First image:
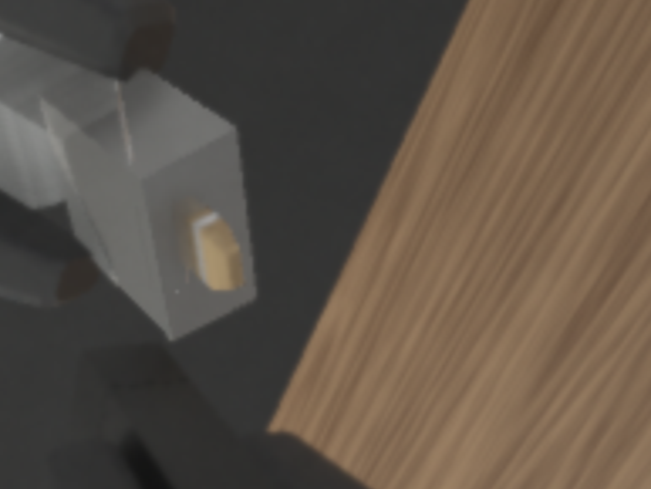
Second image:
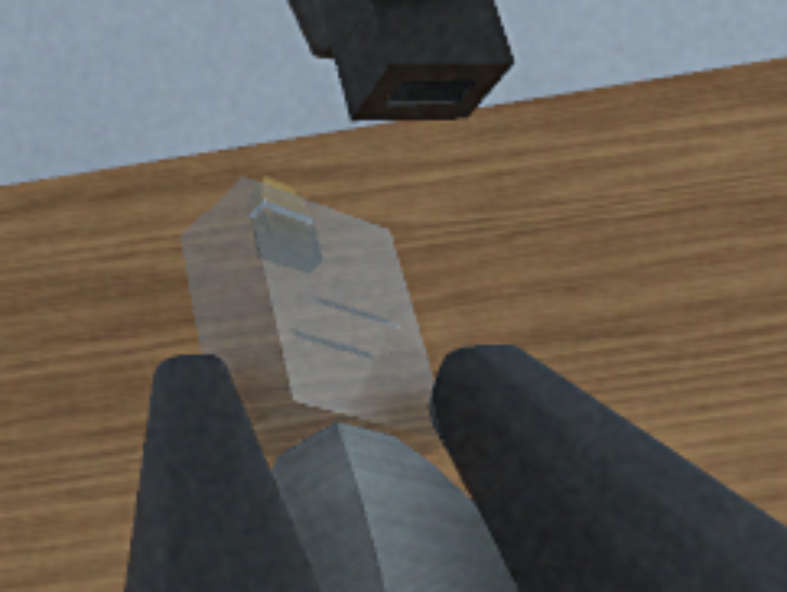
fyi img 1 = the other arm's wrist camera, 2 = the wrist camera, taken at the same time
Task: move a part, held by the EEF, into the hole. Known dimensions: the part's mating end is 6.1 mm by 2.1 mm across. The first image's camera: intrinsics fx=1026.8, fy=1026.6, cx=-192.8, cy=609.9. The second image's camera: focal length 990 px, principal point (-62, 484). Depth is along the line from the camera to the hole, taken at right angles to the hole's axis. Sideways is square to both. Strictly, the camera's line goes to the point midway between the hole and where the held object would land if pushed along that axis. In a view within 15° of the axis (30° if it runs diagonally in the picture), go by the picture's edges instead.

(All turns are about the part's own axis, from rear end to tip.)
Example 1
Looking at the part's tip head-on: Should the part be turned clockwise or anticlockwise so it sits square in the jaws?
clockwise
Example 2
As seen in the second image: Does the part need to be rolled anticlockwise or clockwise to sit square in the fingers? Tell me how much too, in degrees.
anticlockwise, 29°
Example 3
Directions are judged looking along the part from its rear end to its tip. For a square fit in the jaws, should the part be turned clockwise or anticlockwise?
anticlockwise
